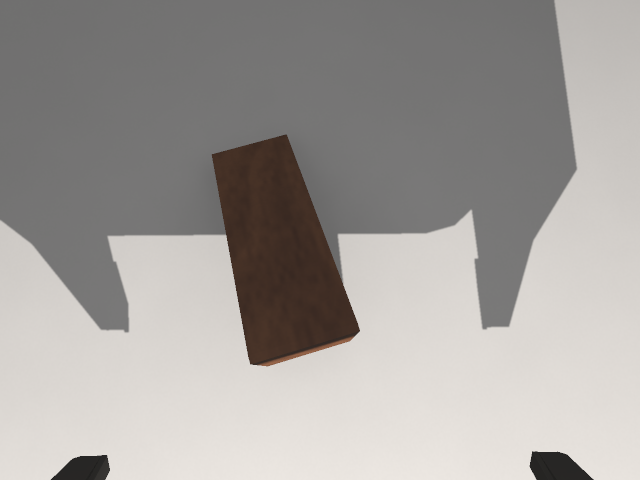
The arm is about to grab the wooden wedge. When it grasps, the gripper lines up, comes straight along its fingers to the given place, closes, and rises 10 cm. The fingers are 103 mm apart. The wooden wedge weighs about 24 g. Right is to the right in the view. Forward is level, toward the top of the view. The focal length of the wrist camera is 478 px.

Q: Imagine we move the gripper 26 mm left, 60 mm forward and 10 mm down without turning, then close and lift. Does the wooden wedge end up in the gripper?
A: Yes.

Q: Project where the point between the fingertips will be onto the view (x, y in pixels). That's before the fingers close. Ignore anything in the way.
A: [232, 236]

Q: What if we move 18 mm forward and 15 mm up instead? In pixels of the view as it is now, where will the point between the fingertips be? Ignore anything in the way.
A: [320, 385]

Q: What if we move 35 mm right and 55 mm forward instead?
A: [446, 244]
